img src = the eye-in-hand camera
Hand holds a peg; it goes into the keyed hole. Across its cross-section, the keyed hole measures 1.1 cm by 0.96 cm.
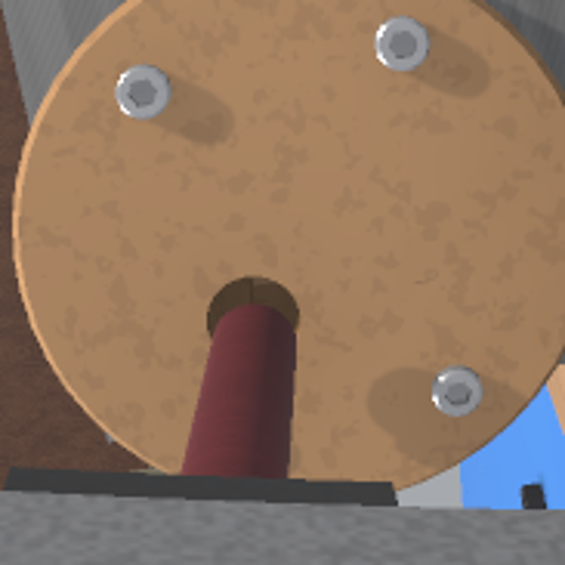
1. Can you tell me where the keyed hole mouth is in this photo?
(253, 321)

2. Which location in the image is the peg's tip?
(254, 343)

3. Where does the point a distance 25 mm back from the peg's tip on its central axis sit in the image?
(238, 452)

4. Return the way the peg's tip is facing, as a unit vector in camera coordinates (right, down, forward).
[0.08, -0.34, 0.94]

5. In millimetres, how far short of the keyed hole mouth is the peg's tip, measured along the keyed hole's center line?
3.9 mm

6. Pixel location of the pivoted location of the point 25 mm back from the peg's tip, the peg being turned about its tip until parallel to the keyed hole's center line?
(250, 450)

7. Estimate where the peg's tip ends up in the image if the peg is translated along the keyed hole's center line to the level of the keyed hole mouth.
(255, 329)

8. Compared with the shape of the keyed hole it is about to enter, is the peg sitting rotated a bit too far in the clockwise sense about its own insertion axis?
Yes

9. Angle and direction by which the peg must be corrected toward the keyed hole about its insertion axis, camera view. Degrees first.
14° counterclockwise

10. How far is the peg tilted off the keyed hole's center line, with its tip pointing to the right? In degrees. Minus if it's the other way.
2

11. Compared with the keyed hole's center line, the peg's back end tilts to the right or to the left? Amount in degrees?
left, 2 degrees

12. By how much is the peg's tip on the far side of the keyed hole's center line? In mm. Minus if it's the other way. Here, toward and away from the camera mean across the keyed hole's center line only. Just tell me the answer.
0.9

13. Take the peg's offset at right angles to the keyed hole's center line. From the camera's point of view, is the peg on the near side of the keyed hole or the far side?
The far side.

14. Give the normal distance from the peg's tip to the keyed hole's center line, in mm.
0.9 mm
